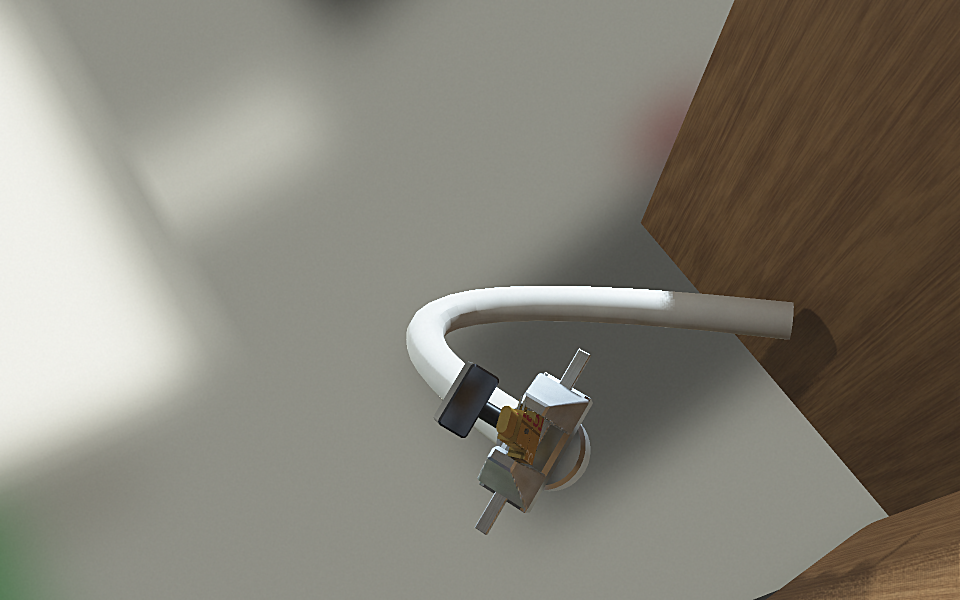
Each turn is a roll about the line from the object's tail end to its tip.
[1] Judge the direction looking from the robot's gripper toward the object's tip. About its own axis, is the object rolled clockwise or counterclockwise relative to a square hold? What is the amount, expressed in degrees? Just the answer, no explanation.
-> Clockwise, 18°

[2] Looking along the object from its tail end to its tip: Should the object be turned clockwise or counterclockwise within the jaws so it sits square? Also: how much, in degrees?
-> Counterclockwise, 18°

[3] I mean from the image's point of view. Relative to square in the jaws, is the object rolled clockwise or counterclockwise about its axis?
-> Counterclockwise
